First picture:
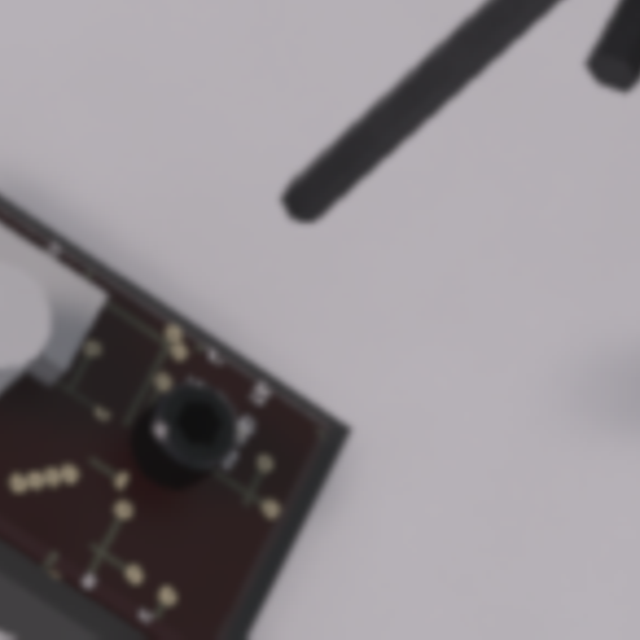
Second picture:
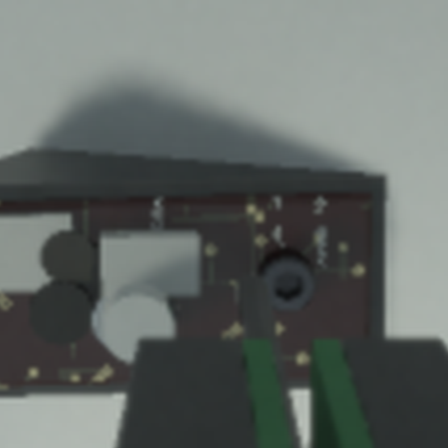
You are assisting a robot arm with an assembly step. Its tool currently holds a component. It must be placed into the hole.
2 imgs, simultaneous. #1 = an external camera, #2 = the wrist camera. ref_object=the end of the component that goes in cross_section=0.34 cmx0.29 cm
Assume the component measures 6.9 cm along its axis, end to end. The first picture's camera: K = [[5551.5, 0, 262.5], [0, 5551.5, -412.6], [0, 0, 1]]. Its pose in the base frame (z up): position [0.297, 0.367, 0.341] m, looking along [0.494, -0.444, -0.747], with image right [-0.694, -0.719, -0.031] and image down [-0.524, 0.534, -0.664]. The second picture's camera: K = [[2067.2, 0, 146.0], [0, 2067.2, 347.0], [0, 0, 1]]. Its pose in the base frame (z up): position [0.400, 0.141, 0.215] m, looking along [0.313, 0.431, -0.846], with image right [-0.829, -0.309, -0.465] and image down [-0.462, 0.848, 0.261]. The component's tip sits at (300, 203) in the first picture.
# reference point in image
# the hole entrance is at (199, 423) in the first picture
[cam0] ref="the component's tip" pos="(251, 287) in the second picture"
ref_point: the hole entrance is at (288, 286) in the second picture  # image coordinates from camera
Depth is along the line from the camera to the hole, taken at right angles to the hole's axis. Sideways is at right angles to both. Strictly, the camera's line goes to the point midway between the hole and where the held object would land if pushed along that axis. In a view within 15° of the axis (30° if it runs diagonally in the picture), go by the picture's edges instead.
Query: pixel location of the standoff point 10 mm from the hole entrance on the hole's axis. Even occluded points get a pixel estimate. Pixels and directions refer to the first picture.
(255, 374)
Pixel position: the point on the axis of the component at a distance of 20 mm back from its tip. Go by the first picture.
(425, 90)
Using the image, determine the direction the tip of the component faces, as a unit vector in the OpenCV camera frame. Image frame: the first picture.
[-0.40, 0.46, 0.80]
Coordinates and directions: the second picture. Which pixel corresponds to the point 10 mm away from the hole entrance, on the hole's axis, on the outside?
(294, 309)
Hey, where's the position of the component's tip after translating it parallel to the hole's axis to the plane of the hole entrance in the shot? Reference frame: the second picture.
(241, 236)
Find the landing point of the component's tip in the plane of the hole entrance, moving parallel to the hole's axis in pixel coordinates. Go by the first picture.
(173, 319)
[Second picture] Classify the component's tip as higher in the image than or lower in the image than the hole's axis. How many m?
0.006 m higher
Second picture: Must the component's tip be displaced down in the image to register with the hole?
Yes
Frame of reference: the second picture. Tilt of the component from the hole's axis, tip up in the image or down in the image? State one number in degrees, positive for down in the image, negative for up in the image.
0
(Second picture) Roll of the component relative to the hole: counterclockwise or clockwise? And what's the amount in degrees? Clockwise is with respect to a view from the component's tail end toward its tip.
1 deg clockwise
